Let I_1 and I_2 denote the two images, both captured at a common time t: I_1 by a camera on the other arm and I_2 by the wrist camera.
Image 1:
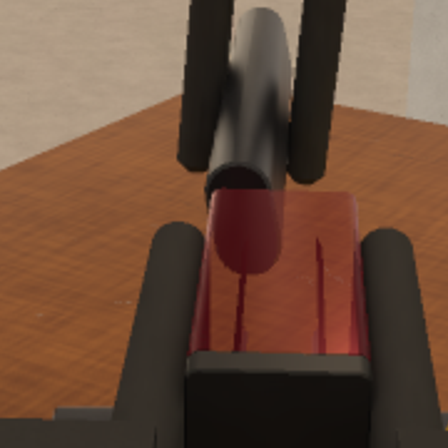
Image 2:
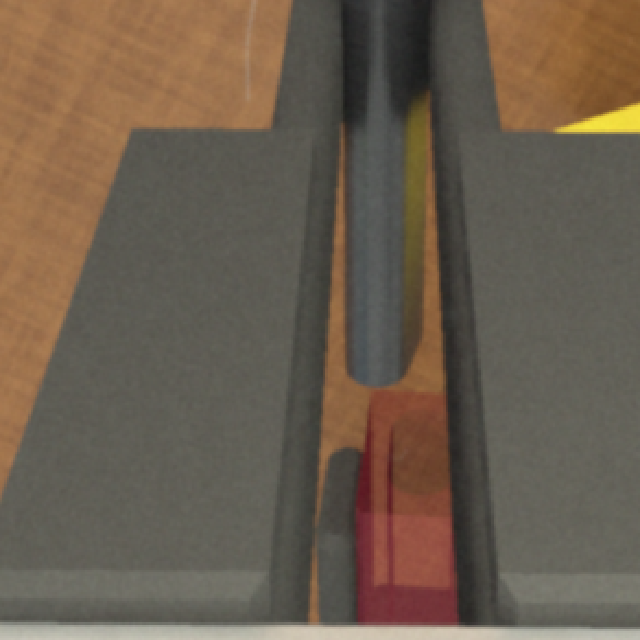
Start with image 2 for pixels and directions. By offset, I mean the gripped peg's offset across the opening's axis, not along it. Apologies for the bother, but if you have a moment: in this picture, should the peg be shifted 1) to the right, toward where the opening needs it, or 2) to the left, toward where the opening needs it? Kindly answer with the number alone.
1
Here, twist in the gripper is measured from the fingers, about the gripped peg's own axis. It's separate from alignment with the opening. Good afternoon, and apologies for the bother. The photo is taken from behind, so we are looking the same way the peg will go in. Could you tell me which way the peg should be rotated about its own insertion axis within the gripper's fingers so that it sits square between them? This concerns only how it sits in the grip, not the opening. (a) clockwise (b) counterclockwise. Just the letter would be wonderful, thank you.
b
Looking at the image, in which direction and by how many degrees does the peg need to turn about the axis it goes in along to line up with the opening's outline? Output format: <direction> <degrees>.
counterclockwise 12
